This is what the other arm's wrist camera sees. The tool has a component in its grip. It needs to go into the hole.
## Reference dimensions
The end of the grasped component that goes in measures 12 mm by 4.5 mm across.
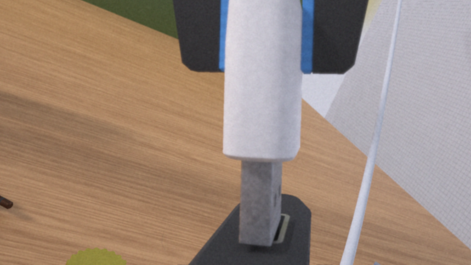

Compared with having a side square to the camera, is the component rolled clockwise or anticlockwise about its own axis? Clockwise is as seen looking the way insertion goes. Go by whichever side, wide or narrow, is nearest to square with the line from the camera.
clockwise

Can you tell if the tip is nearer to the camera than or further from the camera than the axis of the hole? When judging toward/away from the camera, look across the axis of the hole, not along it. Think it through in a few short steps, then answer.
Tip at x=261, y=230, hole at x=266, y=226
Gap along the axis ≈ 1.2 mm
Pushed straight in, it lands at x=261, y=238
Its miss has a component of 12.5 px nearer to the camera
Scale that way ≈ 2.28 px/mm
Offset = 12.5 / 2.28 = 5.5 mm
Final answer: nearer
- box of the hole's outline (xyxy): [244, 213, 285, 241]
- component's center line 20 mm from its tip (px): x=265, y=100
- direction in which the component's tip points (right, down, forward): [-0.03, 1.00, 0.06]
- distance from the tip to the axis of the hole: 5.5 mm
